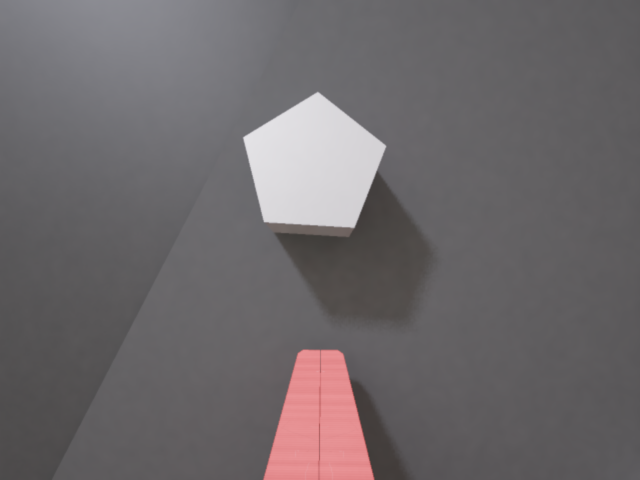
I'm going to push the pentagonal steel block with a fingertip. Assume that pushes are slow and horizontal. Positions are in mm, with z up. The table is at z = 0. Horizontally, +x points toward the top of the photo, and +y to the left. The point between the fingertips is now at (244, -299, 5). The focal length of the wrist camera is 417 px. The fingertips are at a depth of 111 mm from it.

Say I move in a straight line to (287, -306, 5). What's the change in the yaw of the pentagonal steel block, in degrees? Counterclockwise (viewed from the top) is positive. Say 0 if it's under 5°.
16
